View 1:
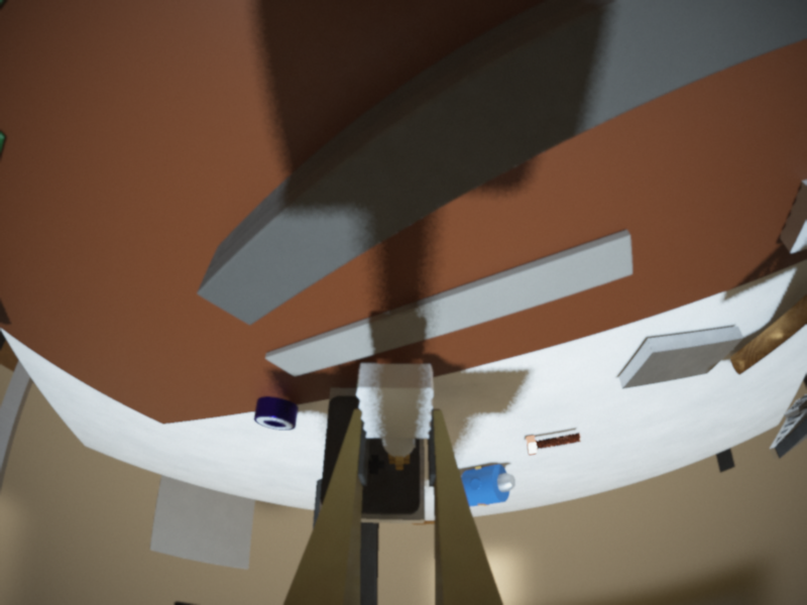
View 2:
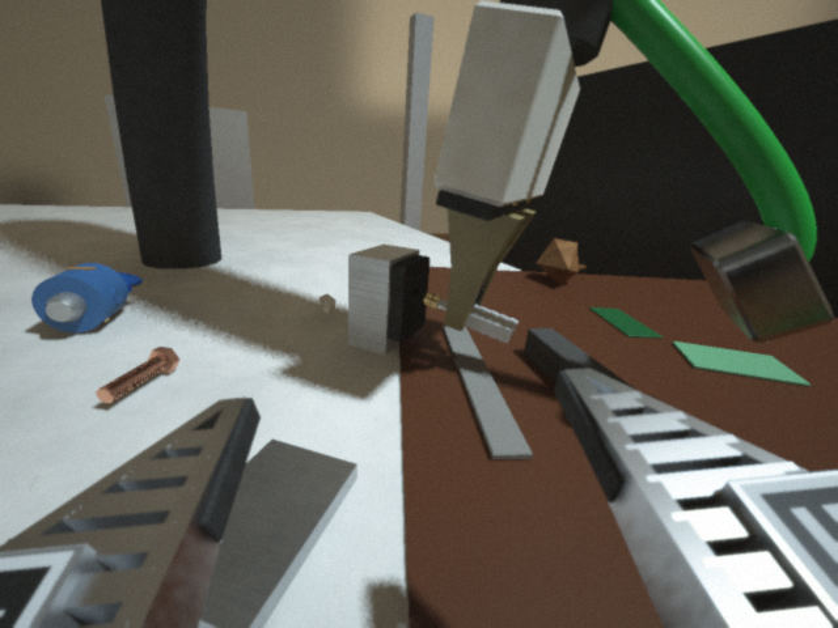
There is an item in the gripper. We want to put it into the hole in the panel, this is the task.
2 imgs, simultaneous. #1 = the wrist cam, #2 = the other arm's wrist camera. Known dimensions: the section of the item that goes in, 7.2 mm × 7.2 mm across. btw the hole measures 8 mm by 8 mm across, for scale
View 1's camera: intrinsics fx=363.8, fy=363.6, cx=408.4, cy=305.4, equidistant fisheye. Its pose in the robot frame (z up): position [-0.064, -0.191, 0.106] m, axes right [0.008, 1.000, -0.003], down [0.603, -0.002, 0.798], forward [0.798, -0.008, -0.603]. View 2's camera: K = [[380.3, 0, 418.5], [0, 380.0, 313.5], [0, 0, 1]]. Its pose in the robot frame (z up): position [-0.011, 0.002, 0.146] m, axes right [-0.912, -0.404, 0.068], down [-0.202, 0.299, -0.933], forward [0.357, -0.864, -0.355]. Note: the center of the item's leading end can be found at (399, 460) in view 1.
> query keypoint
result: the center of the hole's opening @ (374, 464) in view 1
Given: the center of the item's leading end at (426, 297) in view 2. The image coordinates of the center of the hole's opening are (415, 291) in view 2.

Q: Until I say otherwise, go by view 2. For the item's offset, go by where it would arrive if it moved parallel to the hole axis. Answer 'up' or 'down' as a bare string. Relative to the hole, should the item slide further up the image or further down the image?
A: up
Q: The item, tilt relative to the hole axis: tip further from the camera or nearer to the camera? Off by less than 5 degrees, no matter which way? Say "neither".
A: neither
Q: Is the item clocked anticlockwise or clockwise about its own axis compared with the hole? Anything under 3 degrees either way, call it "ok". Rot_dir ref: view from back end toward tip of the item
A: ok
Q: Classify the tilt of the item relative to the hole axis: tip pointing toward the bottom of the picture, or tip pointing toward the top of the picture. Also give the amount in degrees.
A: Up, 9 degrees
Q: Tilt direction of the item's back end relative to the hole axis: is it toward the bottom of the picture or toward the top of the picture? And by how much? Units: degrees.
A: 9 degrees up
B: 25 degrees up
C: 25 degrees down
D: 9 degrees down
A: D
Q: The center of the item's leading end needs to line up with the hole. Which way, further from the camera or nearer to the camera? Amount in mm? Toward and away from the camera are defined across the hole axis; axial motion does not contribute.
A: Further, 10.0 mm
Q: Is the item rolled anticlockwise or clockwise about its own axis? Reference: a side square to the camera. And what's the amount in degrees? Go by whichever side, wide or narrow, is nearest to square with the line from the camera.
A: Unclear from this view: somewhere between 9 degrees anticlockwise and 59 degrees anticlockwise. A closer look or another angle would help.
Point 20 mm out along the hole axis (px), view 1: (368, 452)
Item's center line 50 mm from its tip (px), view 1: (395, 383)
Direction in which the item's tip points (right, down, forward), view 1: [0.00, 0.73, 0.68]
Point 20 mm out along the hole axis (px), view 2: (445, 297)
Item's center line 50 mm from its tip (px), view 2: (507, 329)
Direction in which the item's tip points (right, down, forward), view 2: [-0.88, -0.36, 0.30]
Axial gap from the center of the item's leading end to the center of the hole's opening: 11.5 mm
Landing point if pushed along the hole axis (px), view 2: (408, 294)
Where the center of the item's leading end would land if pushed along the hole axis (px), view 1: (400, 467)
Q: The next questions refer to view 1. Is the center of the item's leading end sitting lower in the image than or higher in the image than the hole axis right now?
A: Lower
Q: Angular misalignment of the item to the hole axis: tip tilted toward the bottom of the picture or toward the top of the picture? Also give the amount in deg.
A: Down, 10 degrees
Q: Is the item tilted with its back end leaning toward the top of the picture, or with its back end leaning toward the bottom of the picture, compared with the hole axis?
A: Up
